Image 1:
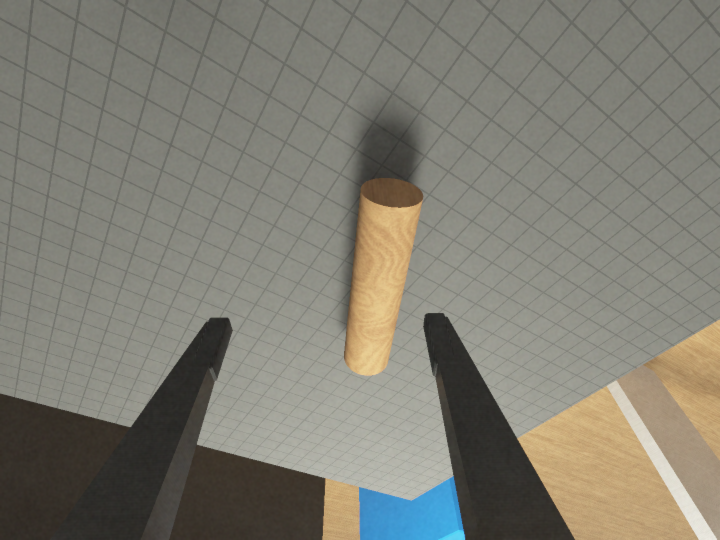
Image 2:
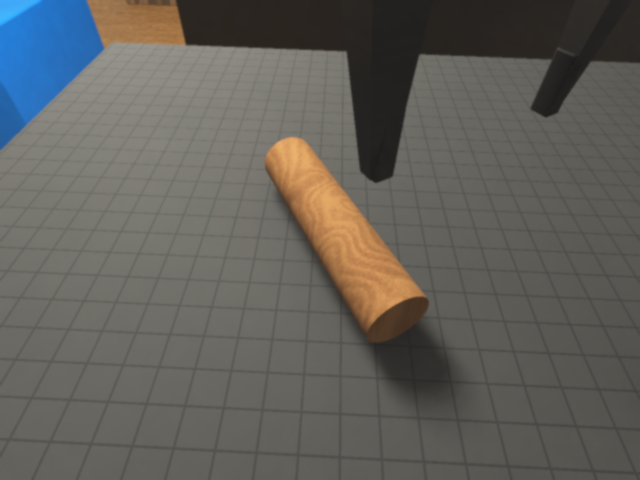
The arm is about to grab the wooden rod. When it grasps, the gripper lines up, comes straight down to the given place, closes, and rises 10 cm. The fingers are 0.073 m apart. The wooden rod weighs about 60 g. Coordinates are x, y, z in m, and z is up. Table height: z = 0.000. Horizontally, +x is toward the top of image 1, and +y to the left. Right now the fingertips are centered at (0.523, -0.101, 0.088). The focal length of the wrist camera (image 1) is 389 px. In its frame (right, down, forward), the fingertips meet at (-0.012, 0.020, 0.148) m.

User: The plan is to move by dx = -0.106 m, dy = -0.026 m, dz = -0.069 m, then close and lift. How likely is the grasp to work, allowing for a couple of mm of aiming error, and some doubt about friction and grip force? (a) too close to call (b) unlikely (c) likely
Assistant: c

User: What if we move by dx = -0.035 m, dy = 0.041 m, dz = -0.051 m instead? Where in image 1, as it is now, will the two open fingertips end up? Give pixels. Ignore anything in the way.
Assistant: (191, 300) and (327, 297)

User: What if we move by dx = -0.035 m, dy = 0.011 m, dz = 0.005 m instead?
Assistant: (218, 390) and (391, 386)

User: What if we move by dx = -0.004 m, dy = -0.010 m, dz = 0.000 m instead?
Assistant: (260, 330) and (449, 326)
